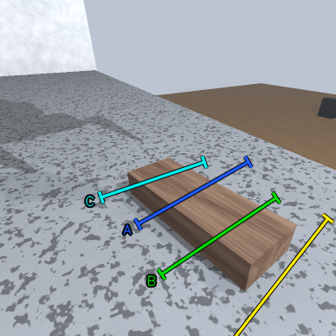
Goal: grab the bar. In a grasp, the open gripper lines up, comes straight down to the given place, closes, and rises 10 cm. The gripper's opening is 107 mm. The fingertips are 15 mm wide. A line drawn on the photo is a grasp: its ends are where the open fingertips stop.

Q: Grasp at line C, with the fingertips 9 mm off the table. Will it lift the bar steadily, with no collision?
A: Yes.
